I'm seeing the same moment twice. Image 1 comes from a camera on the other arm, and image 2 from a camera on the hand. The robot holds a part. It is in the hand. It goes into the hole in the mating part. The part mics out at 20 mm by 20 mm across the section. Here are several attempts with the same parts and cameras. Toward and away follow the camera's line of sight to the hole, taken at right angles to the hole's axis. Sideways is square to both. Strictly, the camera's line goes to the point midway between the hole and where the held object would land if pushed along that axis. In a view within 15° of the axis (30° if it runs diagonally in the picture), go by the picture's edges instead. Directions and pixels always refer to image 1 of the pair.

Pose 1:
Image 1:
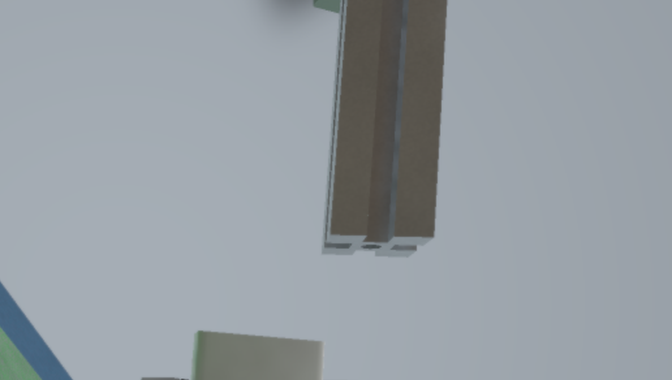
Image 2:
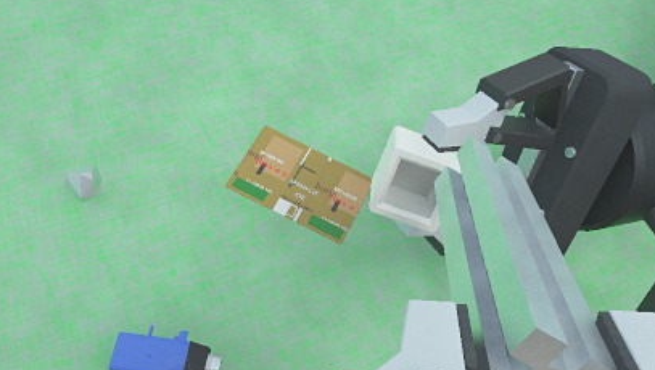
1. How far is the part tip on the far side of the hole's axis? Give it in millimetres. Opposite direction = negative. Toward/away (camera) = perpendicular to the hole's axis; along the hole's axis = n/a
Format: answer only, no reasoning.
-4.1

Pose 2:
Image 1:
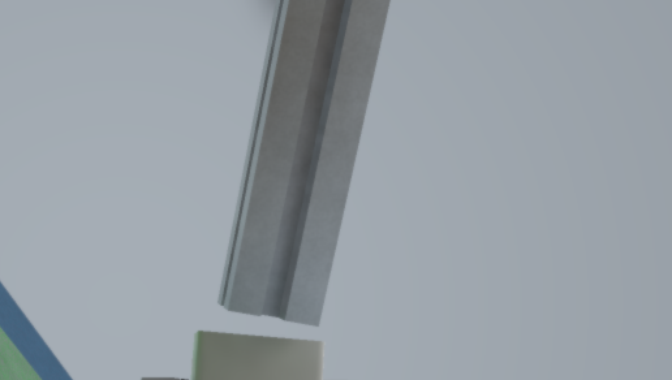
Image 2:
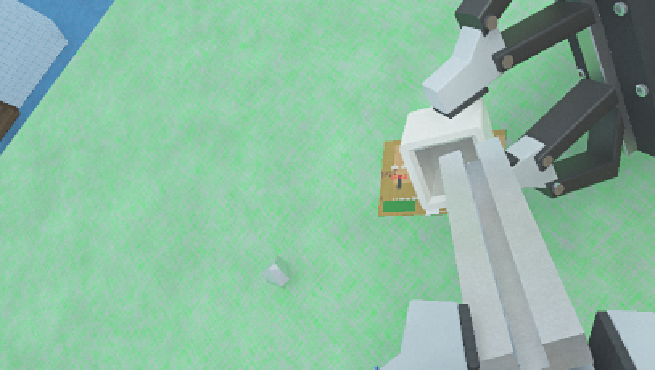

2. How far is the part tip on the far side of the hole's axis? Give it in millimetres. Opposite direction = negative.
-9.5

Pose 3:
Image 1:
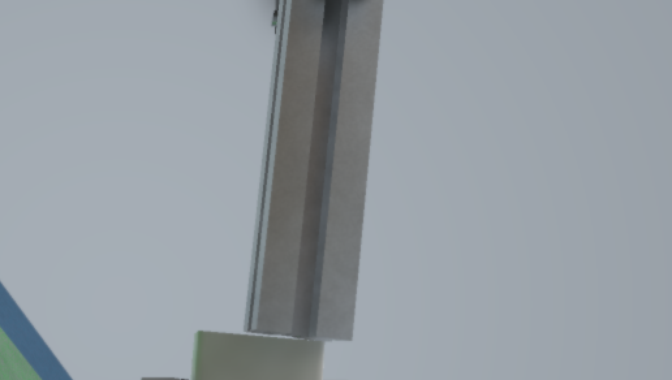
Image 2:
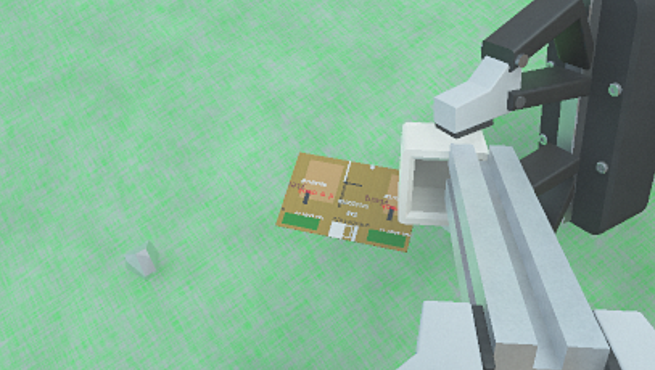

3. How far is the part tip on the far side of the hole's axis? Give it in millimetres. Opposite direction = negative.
-9.1
